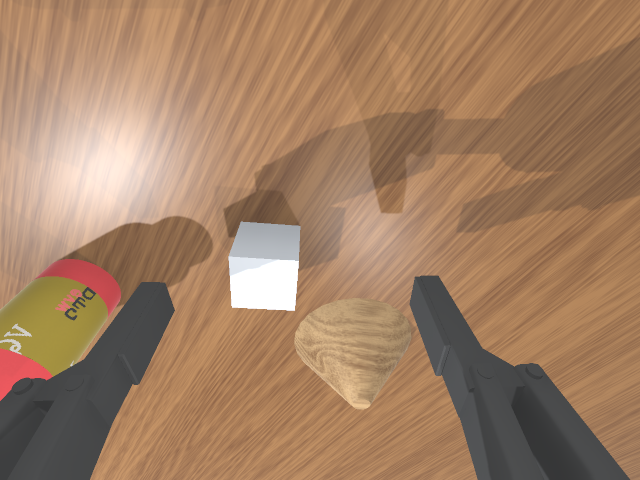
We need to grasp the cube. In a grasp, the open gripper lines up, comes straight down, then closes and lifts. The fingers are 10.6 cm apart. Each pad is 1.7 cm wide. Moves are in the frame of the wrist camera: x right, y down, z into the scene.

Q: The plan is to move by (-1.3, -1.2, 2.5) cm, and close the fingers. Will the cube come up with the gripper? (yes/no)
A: yes

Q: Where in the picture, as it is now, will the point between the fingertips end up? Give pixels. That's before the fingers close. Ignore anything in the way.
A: (270, 261)

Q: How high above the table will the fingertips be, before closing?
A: 1.2 cm

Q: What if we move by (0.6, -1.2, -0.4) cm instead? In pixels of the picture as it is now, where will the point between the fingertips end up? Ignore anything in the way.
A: (304, 267)

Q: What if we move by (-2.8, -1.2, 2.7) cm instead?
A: (242, 261)

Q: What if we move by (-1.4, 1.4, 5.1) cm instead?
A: (276, 303)

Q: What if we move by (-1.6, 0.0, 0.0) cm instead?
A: (256, 293)
